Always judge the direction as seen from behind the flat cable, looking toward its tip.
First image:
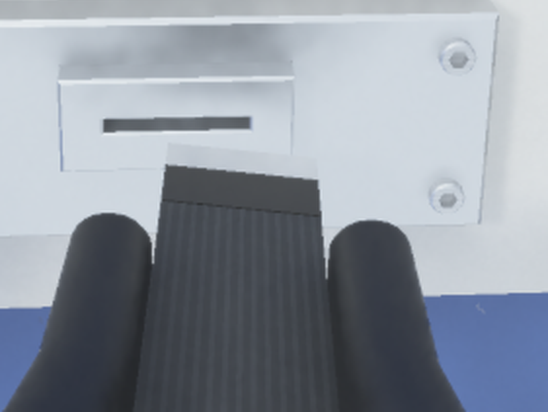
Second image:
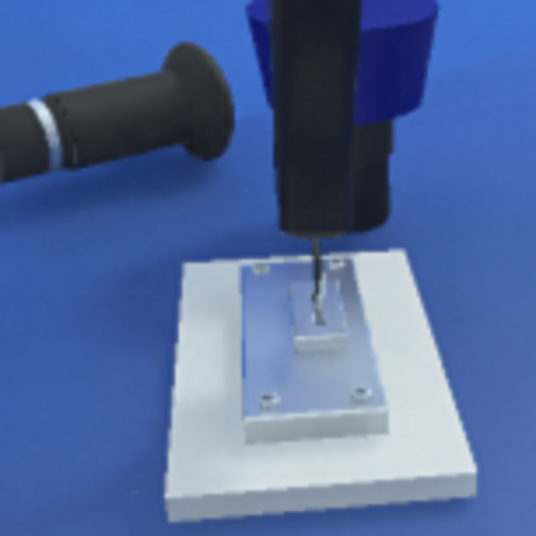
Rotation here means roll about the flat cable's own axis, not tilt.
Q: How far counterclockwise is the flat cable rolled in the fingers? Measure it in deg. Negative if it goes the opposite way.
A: -5
